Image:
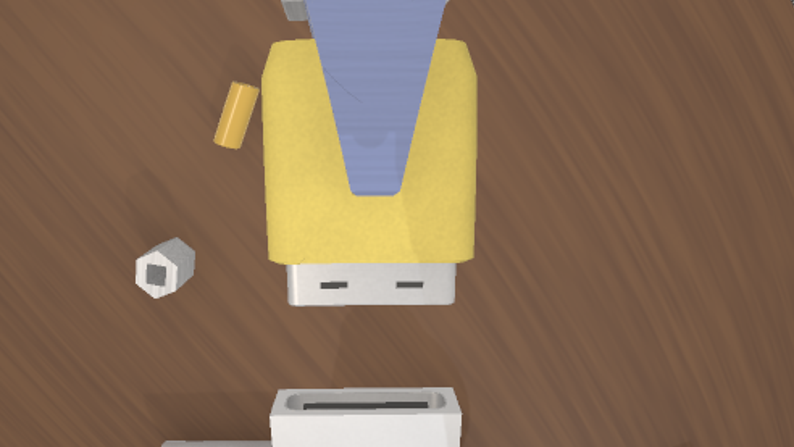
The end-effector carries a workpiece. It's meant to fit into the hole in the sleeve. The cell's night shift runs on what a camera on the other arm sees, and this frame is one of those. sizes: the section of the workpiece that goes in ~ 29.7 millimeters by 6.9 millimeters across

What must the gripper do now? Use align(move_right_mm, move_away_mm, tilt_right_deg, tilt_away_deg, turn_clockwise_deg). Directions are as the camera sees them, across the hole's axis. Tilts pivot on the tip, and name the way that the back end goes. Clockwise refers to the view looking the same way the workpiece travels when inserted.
align(-1.3, -1.6, 0, 0, 0)

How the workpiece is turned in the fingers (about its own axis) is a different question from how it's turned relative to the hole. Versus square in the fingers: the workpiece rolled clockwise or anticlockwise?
clockwise
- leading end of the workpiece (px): (371, 300)
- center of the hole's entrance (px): (365, 400)
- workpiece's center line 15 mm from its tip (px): (370, 218)
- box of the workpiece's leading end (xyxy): [289, 295, 453, 306]
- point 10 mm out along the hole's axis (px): (365, 351)
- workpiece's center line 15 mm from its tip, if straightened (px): (370, 218)
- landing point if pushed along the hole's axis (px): (372, 397)
